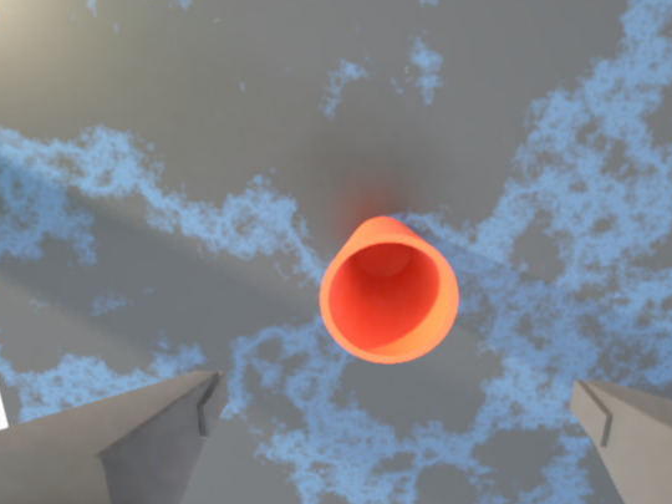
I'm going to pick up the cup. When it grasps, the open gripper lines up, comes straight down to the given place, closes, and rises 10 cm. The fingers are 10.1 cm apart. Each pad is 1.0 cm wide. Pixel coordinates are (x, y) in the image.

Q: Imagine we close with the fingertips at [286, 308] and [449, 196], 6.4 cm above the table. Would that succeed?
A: Yes
